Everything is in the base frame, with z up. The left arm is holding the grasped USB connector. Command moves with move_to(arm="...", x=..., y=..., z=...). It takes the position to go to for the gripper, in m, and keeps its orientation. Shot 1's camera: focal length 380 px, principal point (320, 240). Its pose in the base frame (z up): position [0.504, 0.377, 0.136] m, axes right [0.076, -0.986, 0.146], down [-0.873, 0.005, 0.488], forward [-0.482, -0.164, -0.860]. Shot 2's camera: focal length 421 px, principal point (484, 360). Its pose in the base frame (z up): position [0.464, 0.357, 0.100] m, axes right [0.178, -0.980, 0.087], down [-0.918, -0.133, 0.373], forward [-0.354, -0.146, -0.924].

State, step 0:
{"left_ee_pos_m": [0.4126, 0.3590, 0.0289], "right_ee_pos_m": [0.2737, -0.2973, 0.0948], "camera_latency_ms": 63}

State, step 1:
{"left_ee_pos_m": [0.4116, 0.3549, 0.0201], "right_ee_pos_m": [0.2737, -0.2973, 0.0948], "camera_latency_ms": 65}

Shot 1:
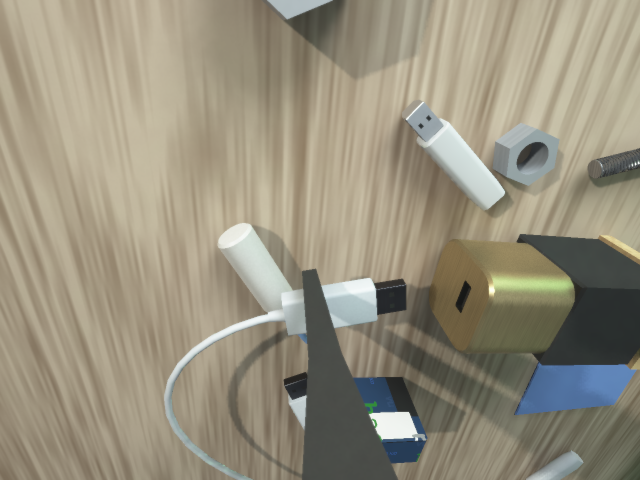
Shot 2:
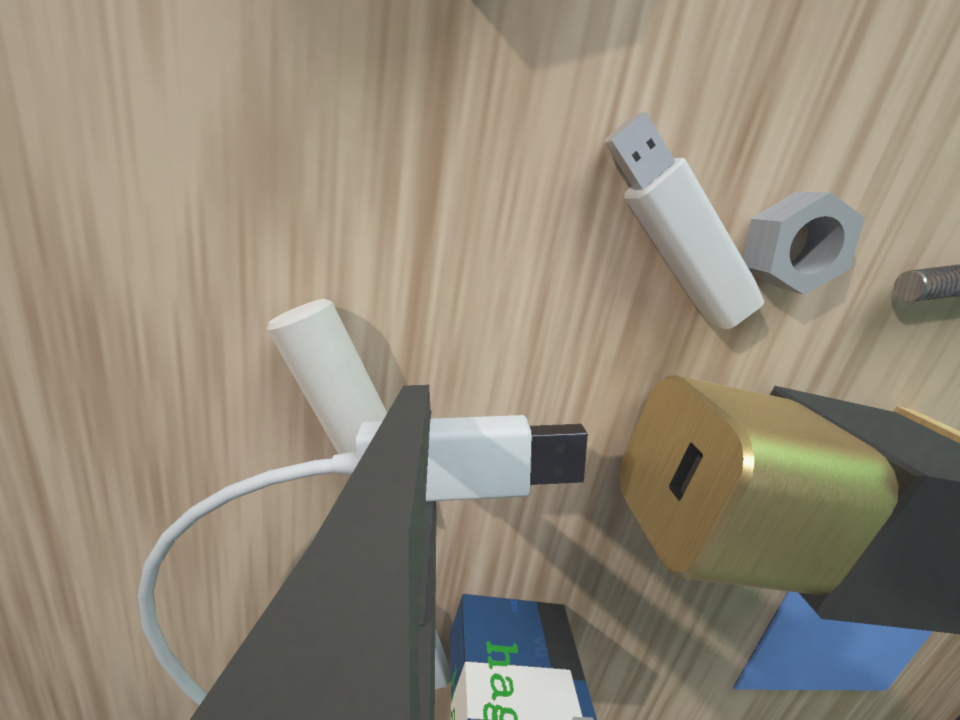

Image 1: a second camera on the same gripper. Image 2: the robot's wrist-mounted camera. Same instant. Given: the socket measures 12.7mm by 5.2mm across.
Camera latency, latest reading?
65 ms

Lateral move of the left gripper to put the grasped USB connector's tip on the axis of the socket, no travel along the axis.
move_to(arm="left", x=0.4118, y=0.3549, z=0.0209)
